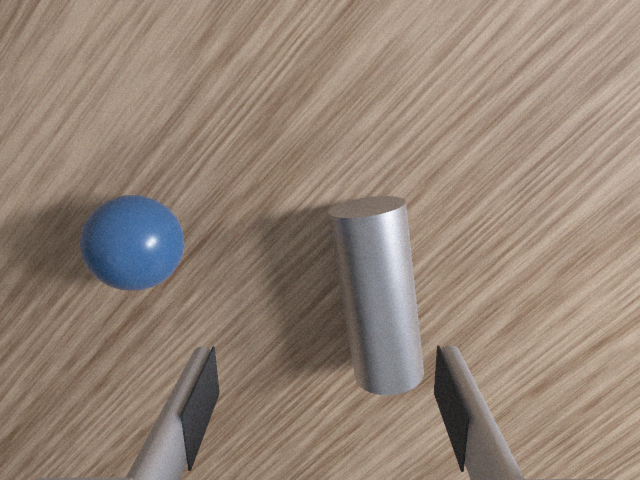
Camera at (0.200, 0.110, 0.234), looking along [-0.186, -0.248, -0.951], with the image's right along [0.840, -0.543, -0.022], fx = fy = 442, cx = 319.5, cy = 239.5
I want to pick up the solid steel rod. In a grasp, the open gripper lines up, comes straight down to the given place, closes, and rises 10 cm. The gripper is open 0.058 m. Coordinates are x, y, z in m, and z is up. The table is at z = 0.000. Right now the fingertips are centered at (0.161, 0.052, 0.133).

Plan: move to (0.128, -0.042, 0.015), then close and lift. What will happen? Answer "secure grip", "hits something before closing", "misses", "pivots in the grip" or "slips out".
misses

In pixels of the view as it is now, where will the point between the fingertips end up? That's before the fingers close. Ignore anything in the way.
(367, 395)

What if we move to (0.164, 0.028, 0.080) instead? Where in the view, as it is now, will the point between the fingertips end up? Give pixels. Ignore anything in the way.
(367, 333)

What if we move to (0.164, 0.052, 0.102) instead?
(332, 311)

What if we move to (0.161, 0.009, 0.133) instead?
(406, 479)

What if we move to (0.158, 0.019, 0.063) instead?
(362, 336)

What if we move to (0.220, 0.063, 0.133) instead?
(511, 221)

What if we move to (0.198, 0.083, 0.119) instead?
(380, 191)

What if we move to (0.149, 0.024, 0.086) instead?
(339, 365)
